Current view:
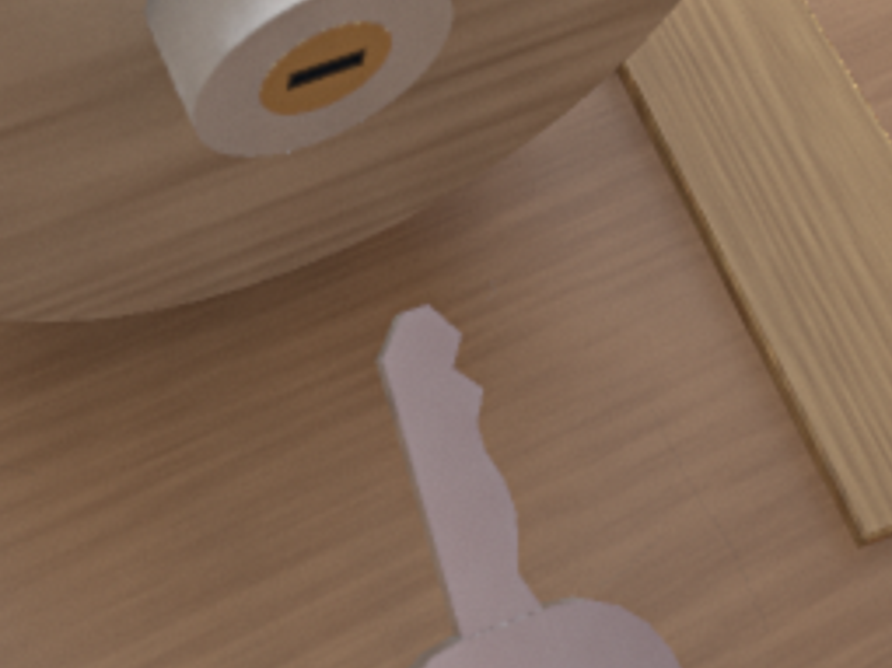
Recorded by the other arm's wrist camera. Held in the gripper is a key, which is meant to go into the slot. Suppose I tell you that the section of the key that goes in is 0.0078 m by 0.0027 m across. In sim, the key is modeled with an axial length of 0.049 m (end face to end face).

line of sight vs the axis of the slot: 62 degrees
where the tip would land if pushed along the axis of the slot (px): (297, 85)
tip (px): (411, 310)
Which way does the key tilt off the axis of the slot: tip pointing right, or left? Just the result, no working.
right
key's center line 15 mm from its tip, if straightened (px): (496, 478)
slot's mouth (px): (326, 68)
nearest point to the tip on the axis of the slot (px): (443, 291)
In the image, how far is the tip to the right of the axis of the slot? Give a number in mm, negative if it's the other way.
-3
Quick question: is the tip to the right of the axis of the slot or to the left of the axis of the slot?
left
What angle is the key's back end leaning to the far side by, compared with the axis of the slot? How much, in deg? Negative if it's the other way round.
18
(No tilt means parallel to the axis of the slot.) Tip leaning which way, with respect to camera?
Toward the camera.
